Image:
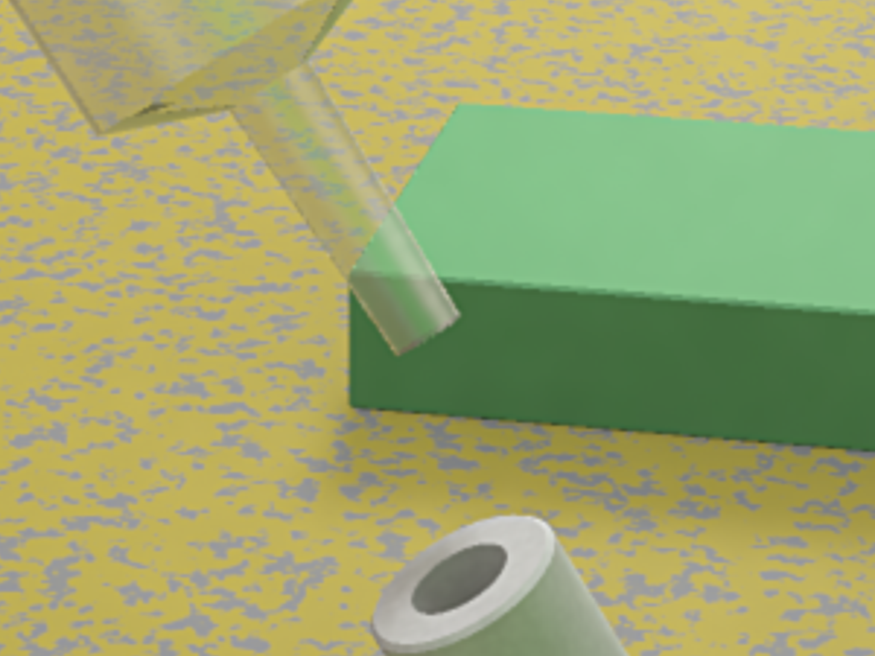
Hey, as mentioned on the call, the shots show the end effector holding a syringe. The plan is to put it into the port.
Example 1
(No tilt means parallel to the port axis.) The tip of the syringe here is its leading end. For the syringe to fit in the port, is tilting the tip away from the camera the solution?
Yes
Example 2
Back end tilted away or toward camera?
away
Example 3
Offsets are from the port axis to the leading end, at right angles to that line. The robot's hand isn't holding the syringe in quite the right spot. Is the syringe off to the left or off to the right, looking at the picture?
It's off to the right.
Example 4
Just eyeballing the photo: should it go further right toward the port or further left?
It should go further left.
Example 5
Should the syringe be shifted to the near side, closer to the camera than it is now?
Yes
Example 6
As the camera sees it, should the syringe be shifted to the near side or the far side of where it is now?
the near side
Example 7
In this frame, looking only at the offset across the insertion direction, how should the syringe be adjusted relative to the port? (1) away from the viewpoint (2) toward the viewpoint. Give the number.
2
